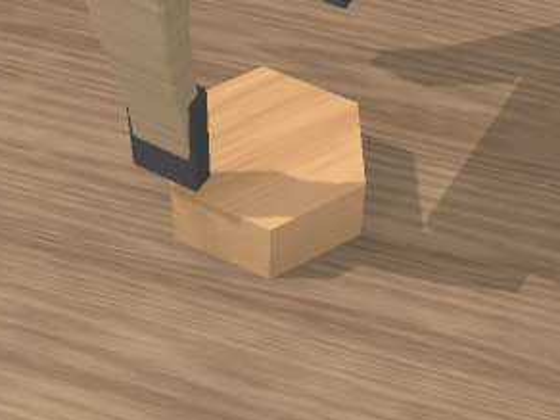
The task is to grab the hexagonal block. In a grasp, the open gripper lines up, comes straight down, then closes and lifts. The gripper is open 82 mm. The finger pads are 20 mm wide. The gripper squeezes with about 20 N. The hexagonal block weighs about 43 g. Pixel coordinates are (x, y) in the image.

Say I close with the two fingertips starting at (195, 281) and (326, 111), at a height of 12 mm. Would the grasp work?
Yes.
